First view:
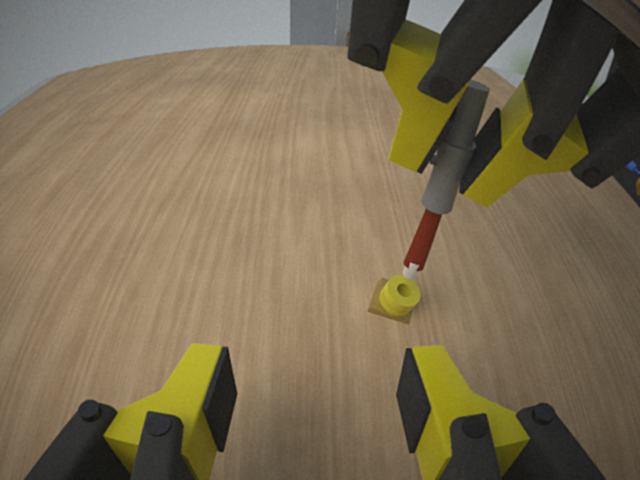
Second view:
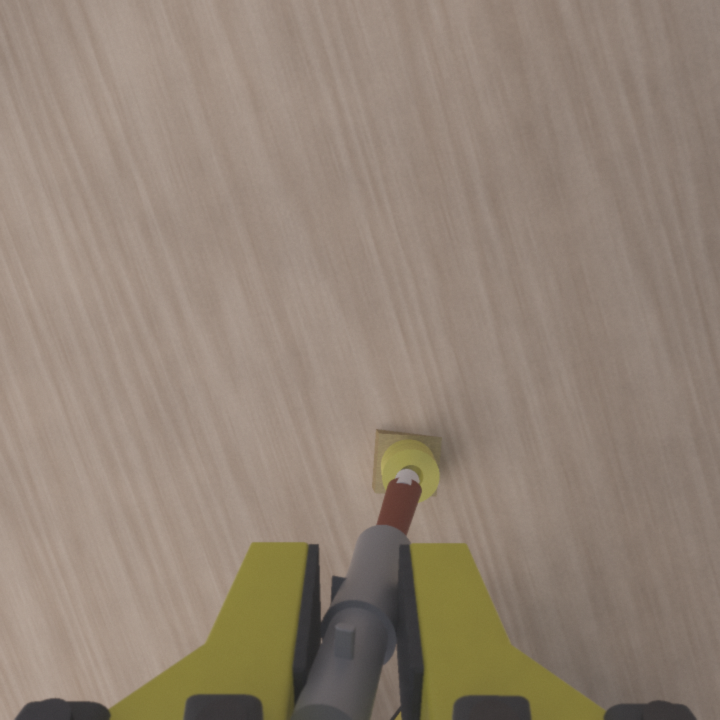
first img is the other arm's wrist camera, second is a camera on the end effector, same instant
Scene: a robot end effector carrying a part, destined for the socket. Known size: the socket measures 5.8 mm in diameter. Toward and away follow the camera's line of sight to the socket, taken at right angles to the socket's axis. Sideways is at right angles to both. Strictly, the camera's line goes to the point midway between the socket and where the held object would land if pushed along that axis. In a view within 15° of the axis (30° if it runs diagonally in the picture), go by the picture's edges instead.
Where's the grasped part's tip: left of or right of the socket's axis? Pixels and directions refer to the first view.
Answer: left
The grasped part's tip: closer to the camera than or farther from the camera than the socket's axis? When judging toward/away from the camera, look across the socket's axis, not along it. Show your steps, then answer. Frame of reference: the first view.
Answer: The first view: leading end at [409, 274], socket at [404, 290]
The second view: leading end at [407, 480], socket at [410, 476]
Let g be the gap along the axis, d the offset away from the first view's camera, and s the offset to the right in the first view
s ≈ -2.1 mm
In the first view it looks 5.6 mm out along the axis: 0.67 g + 0.74 d + 0.01 s = 5.6
In the second view it looks 0.5 mm out along the axis: 0.38 g - 0.75 d + 0.54 s = 0.5
Solving: g = 6.9 mm, d = 1.3 mm
Answer: farther
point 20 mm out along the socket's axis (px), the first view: [430, 257]
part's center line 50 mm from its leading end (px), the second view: [361, 623]
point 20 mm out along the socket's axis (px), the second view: [420, 515]
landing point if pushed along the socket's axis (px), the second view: [404, 468]
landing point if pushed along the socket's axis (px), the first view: [401, 284]
